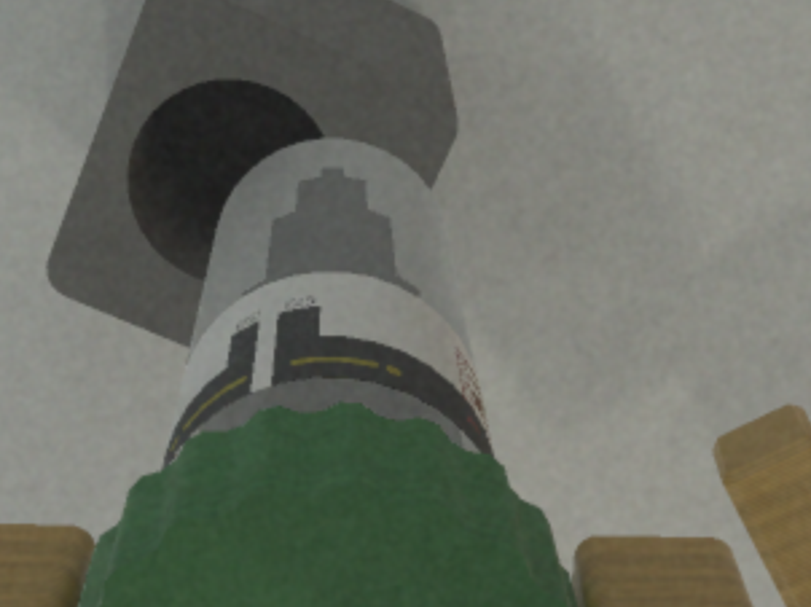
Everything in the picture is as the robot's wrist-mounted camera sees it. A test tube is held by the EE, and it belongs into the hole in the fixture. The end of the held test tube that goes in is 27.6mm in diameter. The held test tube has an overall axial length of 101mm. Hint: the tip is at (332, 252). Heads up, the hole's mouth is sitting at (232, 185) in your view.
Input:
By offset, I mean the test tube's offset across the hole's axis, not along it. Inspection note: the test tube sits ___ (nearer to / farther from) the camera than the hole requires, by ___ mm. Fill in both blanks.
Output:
Nearer to, 4.3 mm
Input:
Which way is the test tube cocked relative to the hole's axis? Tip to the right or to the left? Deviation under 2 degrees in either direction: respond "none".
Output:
none
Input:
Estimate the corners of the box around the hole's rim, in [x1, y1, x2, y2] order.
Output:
[127, 78, 337, 285]
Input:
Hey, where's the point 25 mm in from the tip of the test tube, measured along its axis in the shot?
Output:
(331, 324)
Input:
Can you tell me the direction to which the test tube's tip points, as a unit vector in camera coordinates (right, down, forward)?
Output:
[-0.01, -0.44, 0.90]
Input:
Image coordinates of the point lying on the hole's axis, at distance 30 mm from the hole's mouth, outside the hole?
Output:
(213, 250)
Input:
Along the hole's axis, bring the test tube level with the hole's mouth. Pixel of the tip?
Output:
(338, 175)
